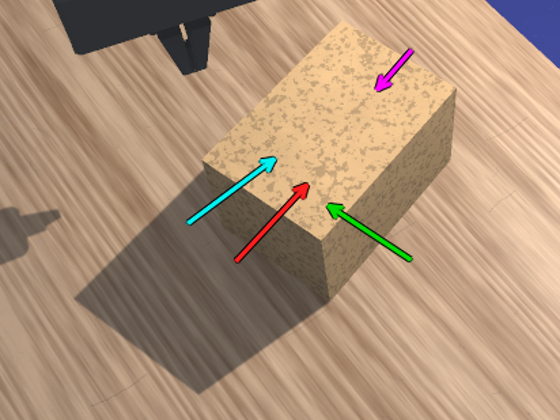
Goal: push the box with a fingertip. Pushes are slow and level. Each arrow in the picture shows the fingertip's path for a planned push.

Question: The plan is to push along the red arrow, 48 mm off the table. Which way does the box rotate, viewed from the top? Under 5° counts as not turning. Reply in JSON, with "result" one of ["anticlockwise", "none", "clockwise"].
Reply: {"result": "none"}
